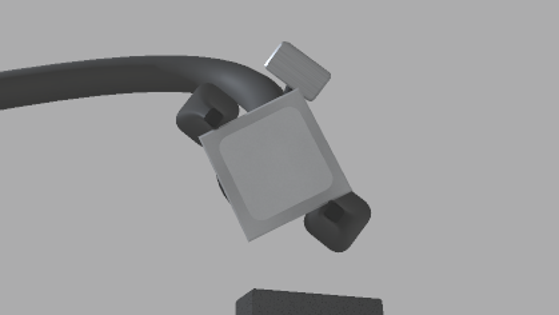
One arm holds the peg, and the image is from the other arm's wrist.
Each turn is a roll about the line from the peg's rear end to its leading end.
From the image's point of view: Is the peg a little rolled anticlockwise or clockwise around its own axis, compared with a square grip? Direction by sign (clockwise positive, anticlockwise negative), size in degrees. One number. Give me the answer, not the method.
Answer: 26
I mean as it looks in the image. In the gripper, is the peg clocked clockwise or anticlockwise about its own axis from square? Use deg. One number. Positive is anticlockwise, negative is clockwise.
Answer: -26
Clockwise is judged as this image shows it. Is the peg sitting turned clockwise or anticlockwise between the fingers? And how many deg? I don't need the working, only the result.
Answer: 26° clockwise
